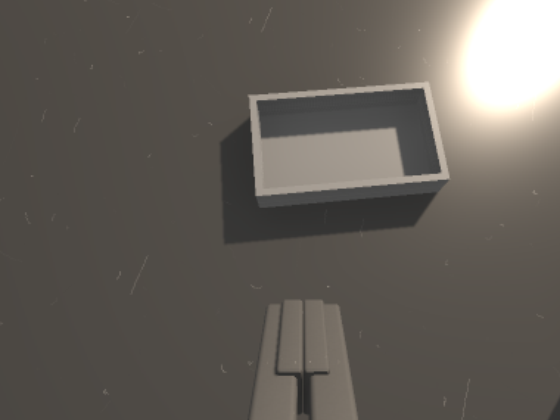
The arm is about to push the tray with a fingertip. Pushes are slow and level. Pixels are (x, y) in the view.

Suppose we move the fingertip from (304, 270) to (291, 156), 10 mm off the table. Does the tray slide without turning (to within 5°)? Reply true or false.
false
